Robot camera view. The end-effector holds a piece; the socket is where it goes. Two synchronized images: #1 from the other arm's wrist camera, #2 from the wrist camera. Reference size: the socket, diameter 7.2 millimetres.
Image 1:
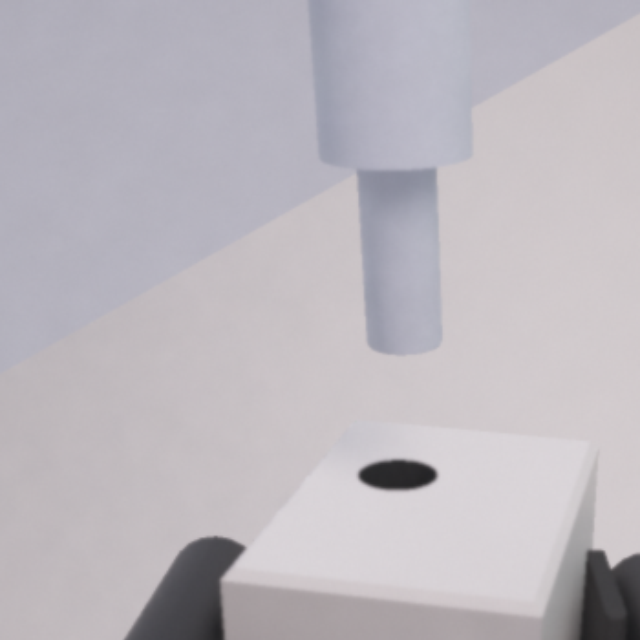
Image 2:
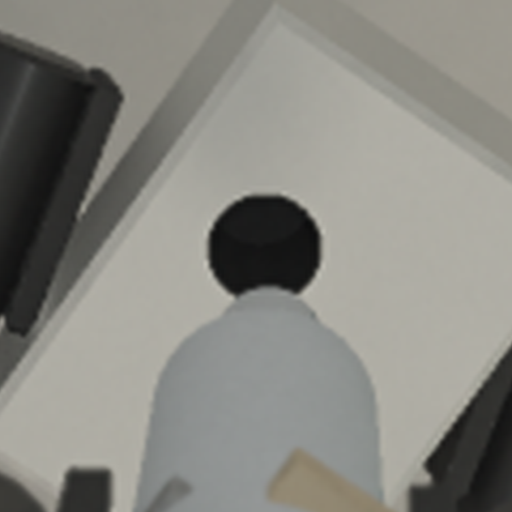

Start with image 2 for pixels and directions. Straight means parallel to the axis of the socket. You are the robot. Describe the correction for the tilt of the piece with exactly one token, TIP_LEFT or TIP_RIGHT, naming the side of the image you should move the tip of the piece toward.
TIP_LEFT
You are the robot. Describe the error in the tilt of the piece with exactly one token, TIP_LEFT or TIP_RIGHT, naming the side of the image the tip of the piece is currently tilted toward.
TIP_RIGHT
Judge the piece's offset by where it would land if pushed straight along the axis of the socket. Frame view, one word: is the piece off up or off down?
down
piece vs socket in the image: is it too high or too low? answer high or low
low
